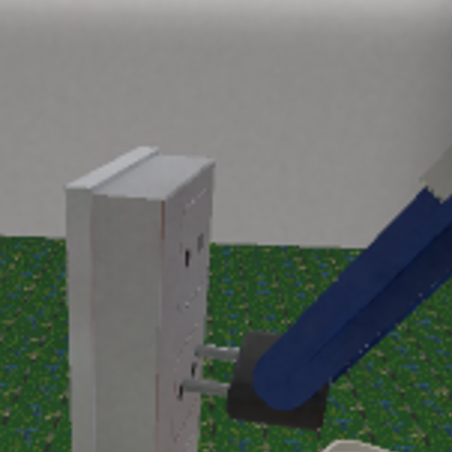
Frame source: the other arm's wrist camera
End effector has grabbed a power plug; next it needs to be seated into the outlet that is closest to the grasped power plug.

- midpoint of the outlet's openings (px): [187, 380]
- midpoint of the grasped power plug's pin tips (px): [189, 367]
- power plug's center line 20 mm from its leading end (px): [249, 374]
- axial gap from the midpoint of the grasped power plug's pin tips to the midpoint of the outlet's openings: 0 mm
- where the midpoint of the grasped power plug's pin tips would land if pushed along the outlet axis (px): [189, 367]

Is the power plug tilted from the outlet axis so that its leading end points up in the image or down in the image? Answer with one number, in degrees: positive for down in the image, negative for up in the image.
0.0

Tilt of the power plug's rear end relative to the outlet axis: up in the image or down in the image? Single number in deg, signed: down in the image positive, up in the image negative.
0.0

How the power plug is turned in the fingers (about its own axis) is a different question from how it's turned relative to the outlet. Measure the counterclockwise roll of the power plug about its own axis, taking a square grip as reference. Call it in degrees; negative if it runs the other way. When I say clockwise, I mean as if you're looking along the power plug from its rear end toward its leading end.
30.4

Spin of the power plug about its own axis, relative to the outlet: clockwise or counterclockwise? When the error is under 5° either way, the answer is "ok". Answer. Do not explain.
counterclockwise

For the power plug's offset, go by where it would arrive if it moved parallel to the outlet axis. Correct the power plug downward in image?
Yes

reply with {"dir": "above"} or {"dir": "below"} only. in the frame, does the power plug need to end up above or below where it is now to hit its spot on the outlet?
{"dir": "below"}
